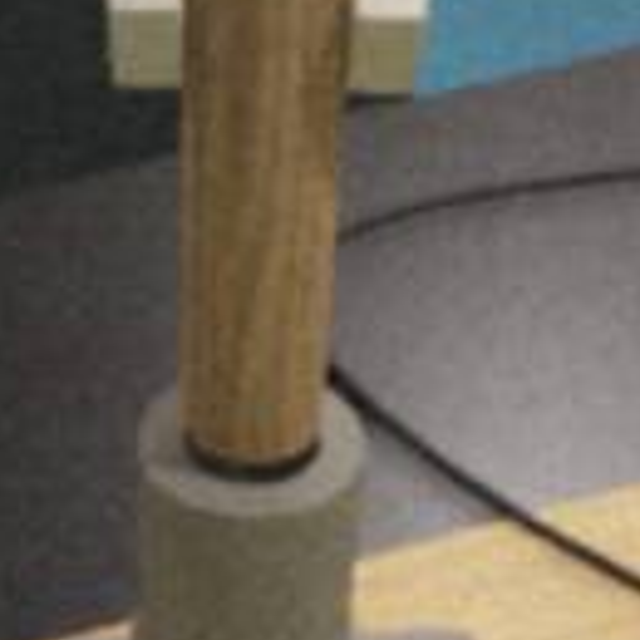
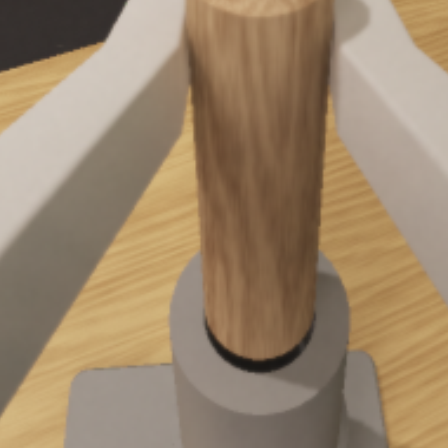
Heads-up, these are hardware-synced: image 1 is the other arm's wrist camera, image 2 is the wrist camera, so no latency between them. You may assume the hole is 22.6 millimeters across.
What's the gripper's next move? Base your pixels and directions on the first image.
It's lined up and straight, so slide it straight in.
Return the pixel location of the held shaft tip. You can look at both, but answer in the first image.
(252, 426)
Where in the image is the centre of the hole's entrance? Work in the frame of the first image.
(251, 439)
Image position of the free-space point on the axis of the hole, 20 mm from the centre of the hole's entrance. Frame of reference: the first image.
(255, 338)
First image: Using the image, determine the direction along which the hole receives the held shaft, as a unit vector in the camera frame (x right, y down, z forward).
[-0.04, 0.76, 0.64]
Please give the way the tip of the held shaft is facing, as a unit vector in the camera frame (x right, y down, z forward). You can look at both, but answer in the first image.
[-0.04, 0.76, 0.64]
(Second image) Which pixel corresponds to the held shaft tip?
(259, 305)
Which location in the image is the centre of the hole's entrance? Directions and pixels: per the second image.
(259, 312)
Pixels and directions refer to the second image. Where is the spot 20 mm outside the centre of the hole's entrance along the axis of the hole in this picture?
(259, 256)
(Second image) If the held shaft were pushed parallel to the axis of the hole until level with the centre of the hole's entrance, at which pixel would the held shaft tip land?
(259, 312)
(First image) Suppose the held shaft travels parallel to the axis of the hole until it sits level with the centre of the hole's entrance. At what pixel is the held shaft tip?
(251, 439)
